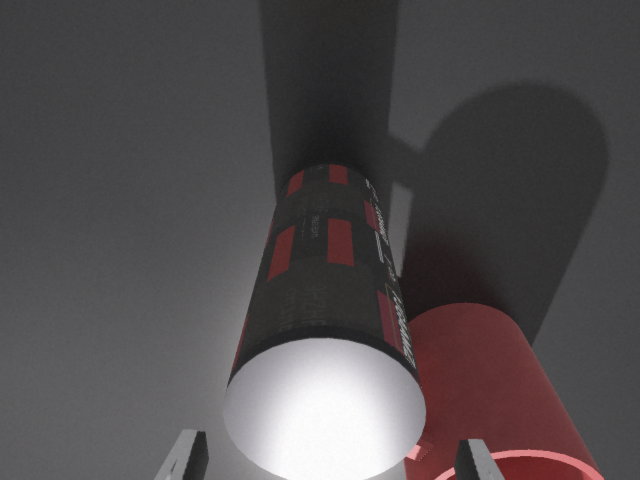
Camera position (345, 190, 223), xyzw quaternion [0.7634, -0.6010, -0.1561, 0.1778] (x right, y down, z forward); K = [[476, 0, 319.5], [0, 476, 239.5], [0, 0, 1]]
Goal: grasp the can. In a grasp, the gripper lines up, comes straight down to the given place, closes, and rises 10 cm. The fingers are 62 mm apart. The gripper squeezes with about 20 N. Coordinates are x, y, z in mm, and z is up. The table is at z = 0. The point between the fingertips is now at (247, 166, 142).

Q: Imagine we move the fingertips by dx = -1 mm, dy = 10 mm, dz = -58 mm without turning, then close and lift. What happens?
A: A finger hits the can on the way in.
